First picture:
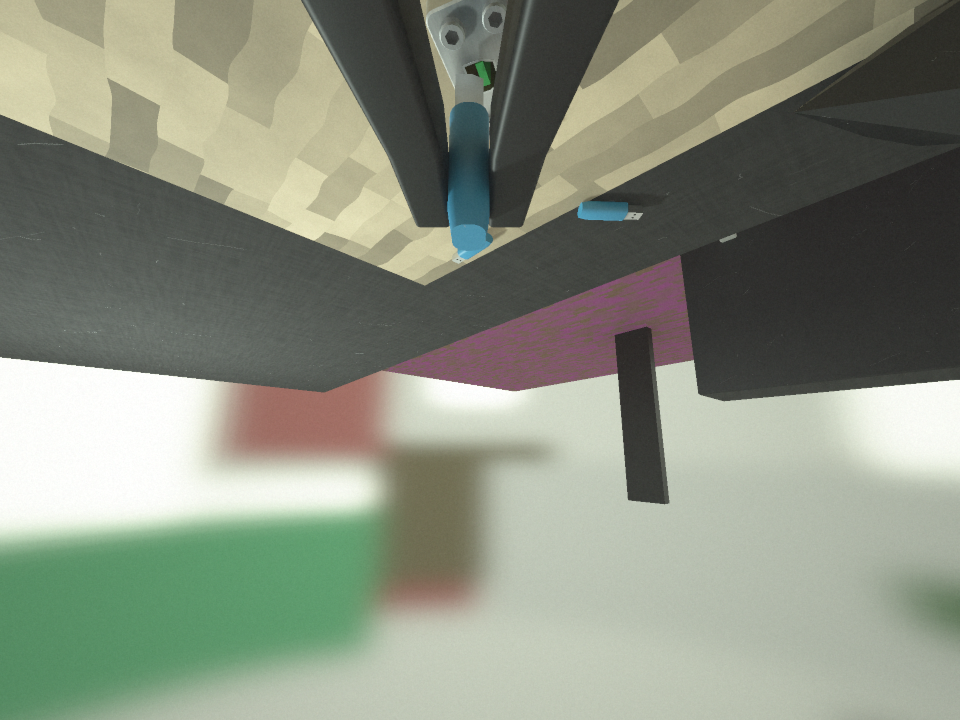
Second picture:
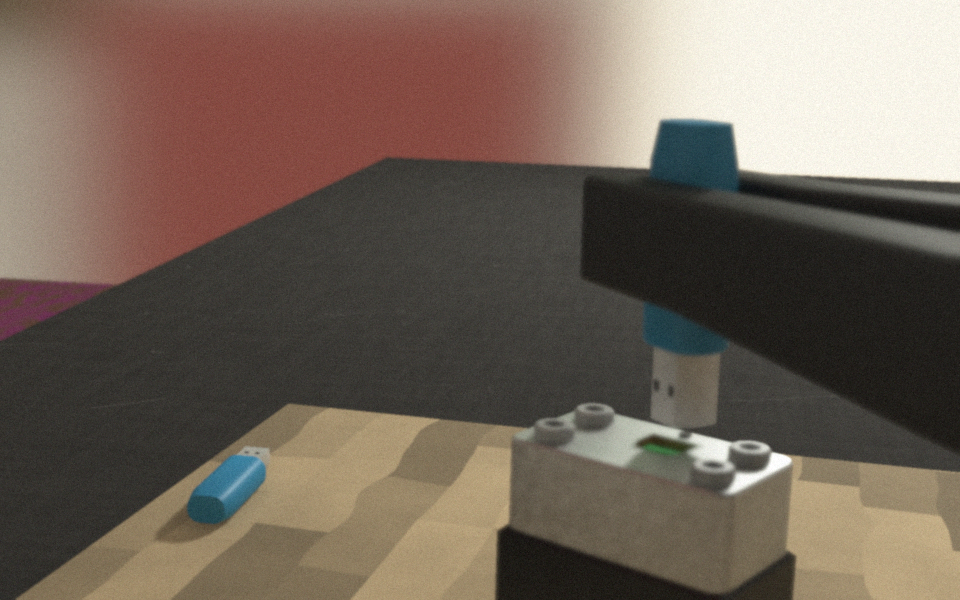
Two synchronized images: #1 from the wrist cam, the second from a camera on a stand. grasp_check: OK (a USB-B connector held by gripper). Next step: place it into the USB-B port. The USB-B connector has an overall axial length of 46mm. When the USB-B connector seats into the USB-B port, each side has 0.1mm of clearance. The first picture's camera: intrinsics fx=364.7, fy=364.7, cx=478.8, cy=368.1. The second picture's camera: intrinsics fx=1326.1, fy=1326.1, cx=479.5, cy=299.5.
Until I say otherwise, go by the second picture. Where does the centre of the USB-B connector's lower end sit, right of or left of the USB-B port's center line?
right
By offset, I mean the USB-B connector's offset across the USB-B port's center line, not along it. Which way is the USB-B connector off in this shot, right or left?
It's off to the right.
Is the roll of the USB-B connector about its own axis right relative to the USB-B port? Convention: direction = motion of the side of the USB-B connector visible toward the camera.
no
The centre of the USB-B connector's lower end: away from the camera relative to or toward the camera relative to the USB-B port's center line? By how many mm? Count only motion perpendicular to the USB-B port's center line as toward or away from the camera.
away, 2.7 mm
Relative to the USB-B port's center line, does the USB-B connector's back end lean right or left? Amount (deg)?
left, 1°
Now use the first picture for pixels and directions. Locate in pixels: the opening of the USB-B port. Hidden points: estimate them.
(483,76)
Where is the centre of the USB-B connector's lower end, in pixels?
(469,88)
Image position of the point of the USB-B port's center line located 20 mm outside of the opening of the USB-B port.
(482,137)
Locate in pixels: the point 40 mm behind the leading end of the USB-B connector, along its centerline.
(468,217)
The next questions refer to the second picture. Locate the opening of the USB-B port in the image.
(663,445)
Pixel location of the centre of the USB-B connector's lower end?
(680,420)
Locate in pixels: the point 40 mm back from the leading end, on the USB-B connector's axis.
(694,161)
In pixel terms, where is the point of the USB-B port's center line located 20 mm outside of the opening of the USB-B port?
(670,318)
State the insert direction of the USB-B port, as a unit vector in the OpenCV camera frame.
[-0.03, 0.98, 0.21]
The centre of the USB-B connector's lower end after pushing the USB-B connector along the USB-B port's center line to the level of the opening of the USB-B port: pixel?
(679,441)
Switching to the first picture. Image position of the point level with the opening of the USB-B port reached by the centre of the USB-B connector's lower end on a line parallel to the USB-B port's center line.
(469,78)
